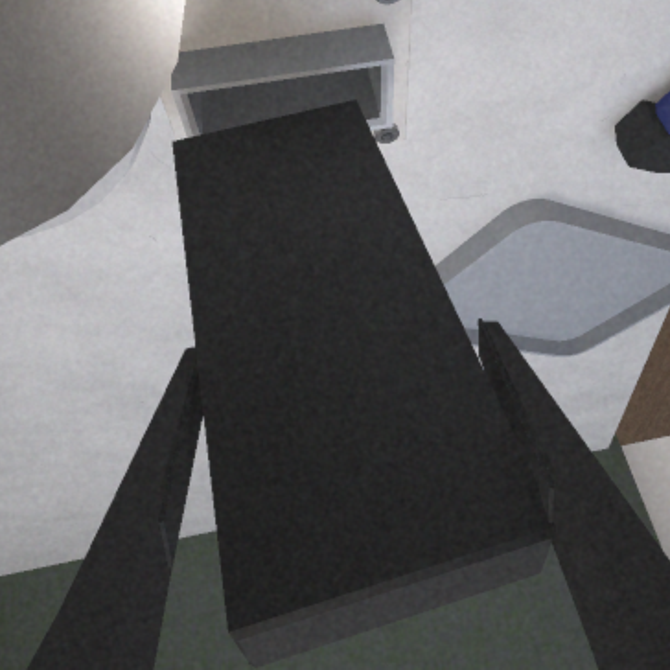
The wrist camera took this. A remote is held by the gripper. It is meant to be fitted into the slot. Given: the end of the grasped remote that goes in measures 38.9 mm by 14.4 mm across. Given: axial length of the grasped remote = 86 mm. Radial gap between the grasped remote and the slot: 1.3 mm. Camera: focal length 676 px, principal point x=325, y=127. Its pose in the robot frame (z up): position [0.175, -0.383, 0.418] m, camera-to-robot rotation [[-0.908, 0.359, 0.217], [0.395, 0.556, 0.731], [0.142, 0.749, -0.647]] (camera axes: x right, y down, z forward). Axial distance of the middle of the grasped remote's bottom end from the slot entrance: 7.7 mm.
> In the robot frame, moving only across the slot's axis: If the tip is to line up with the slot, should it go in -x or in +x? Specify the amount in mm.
5.1 mm -x
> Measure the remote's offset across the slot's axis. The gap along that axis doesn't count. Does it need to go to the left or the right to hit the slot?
right
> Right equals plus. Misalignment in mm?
-5.1 mm
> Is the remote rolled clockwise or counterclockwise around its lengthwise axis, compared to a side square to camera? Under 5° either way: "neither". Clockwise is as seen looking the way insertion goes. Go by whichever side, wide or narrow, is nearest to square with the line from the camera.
neither
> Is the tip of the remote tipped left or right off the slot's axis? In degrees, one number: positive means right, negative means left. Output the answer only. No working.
-6
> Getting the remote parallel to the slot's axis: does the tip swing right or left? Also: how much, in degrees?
6° right
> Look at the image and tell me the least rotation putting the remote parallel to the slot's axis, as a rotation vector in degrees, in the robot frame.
[-6, 9, 0]
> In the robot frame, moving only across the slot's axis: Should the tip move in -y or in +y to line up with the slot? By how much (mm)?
0.8 mm +y
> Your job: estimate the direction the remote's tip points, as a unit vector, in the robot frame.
[0.16, 0.11, -0.98]
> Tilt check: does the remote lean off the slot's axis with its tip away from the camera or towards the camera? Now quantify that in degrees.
9° away
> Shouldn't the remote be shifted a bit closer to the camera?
Yes
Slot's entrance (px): x=289, y=110
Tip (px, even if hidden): x=269, y=143
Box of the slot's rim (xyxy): [186, 69, 381, 148]
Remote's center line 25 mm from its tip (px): x=294, y=228
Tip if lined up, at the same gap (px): x=292, y=136
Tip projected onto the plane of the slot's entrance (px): x=266, y=116
